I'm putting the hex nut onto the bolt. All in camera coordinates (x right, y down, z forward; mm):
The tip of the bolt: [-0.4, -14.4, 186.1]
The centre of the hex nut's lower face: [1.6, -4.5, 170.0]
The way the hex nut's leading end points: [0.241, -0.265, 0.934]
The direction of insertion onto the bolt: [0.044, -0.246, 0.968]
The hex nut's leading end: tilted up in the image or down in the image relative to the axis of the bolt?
Up

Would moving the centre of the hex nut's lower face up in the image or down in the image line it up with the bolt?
Up

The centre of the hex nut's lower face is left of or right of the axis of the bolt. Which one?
Right

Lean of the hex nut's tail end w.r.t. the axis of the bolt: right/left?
Left
